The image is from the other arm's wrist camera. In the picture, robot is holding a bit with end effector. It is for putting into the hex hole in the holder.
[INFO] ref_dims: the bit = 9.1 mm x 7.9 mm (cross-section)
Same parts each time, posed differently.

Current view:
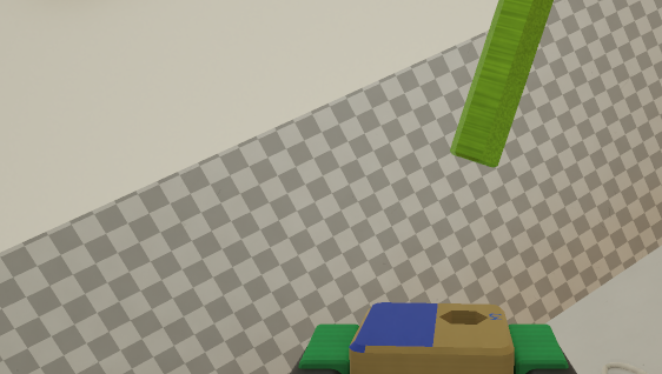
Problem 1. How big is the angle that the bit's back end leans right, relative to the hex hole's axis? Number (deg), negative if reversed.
17.6
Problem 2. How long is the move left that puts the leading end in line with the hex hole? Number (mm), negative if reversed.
1.2
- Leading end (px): x=472, y=161

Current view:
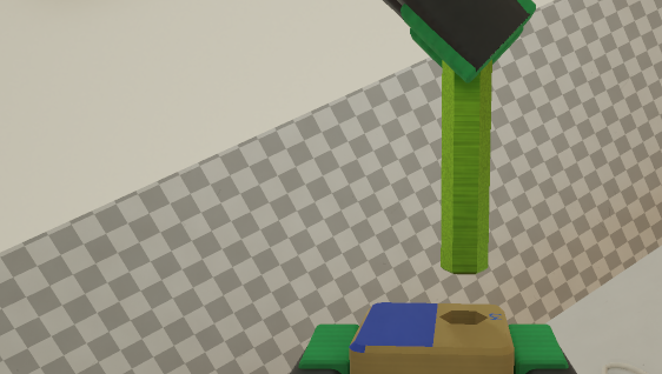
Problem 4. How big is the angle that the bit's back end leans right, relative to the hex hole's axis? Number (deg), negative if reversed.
0.0
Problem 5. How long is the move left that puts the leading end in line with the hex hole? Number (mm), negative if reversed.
0.0
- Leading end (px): x=464, y=270

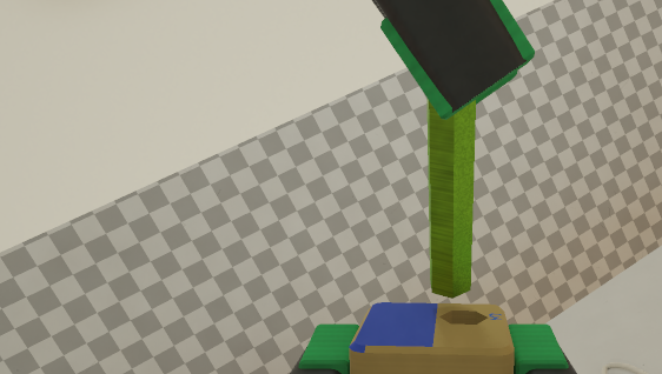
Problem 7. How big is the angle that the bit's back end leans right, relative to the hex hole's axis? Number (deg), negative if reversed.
0.0
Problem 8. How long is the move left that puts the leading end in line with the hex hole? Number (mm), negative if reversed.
-2.8
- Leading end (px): x=450, y=286
